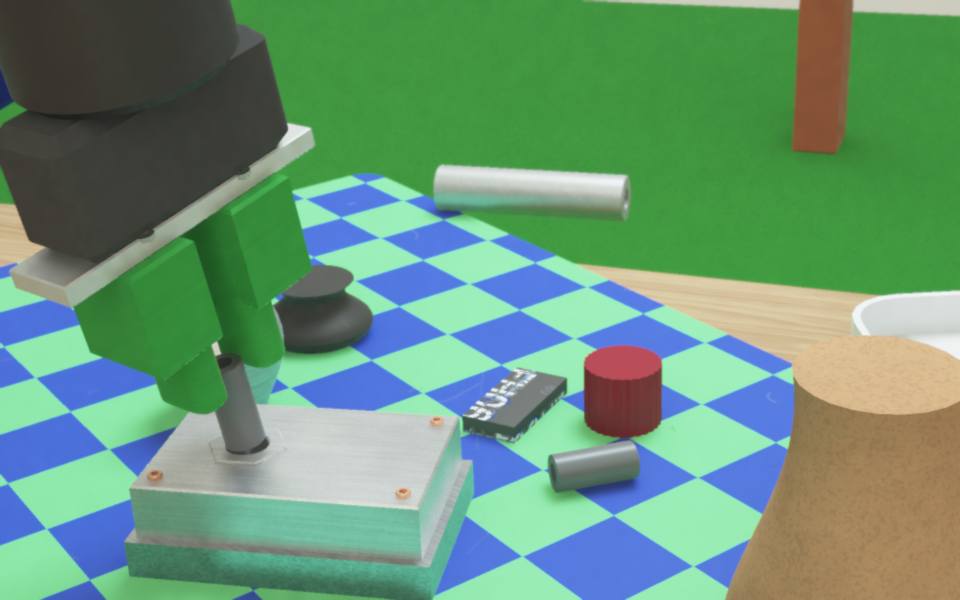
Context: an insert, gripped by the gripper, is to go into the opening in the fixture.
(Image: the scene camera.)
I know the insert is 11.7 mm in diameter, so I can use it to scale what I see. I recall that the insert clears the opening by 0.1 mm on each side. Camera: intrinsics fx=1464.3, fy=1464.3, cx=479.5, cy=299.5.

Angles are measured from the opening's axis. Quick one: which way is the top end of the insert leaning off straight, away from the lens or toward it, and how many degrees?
Toward the lens, 3°
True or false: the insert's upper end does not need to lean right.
false
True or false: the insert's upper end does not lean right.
true
